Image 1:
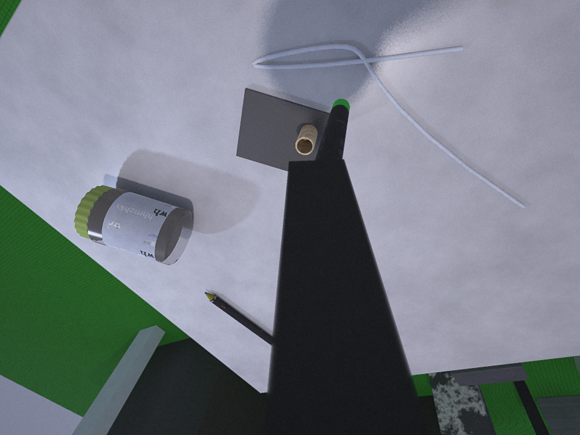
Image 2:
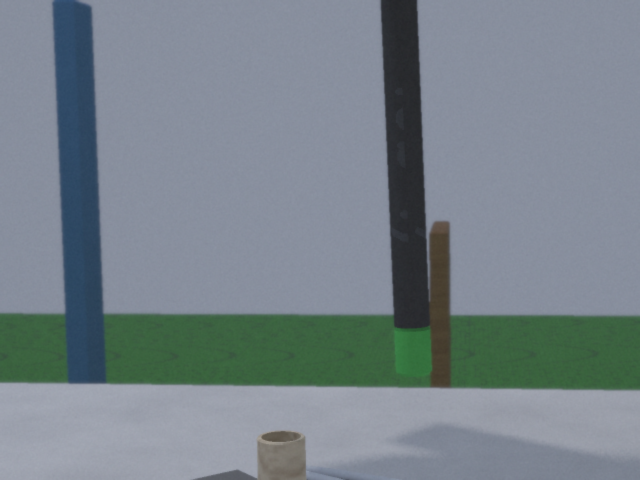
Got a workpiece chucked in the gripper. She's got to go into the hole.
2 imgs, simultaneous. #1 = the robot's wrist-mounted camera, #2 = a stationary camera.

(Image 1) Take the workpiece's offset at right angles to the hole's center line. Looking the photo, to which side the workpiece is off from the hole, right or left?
Right

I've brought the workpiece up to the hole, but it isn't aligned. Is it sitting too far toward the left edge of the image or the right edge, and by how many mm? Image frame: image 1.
The right edge, 17.3 mm

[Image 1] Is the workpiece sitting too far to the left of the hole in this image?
No

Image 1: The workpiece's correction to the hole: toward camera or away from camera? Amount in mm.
Away from camera, 36.4 mm.

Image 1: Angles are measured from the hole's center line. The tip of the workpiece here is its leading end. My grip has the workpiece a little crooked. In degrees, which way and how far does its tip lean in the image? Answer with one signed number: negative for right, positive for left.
-2°

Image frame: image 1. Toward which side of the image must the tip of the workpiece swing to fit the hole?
Left
